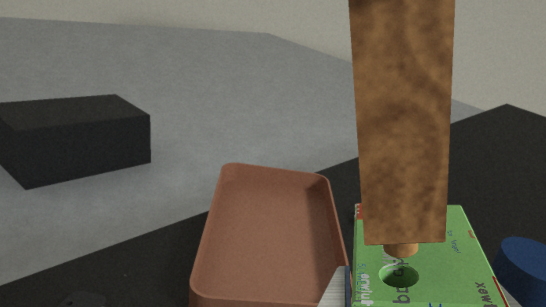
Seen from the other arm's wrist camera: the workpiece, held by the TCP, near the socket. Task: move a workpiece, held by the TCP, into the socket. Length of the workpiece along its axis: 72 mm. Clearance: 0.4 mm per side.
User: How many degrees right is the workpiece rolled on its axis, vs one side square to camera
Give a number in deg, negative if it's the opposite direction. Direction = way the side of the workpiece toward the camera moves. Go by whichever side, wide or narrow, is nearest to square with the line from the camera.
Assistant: 4
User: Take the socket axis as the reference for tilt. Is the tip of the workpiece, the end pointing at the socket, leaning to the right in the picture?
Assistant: Yes
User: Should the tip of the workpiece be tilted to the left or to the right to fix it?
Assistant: The tip should be tilted to the left.
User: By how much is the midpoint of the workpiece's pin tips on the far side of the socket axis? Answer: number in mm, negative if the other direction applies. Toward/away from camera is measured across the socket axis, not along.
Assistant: -0.2
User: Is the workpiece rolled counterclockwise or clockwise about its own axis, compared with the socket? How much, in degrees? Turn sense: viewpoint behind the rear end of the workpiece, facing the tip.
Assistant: 0°
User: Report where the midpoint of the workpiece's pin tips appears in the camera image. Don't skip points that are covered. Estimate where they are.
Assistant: (396, 223)
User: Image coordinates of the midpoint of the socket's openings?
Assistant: (394, 245)
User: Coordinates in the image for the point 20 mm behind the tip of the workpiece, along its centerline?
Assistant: (394, 139)
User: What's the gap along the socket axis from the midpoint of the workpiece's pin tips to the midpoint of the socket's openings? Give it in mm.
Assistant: 6.4 mm
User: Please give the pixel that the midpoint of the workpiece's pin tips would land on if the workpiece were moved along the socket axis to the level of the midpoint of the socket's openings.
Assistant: (394, 246)
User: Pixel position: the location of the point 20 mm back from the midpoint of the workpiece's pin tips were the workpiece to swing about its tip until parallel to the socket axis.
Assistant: (402, 139)
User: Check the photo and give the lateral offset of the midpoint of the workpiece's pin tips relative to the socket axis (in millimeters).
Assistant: 0.2
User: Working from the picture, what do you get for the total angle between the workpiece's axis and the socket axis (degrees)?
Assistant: 5
